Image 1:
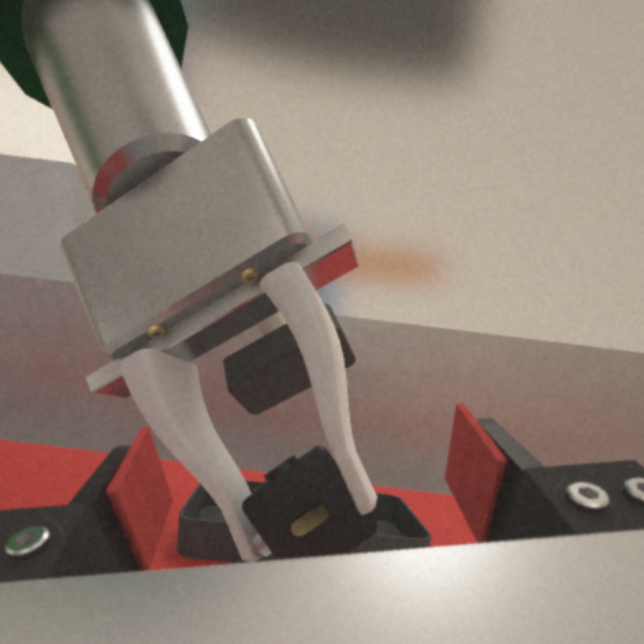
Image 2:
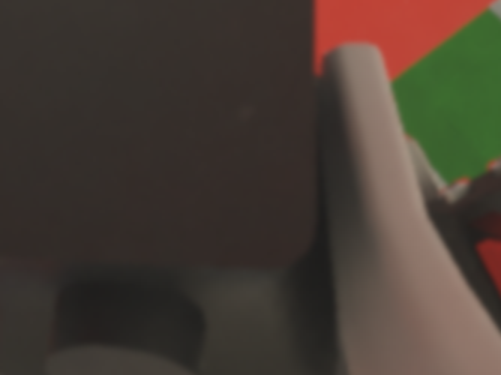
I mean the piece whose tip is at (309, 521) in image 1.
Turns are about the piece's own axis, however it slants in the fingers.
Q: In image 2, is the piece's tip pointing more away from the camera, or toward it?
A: away
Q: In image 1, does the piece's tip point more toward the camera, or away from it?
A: toward
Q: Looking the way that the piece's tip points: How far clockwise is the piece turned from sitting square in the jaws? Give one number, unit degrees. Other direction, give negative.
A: 8
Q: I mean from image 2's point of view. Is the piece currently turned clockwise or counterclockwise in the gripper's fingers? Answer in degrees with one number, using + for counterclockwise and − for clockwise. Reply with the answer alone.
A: -8
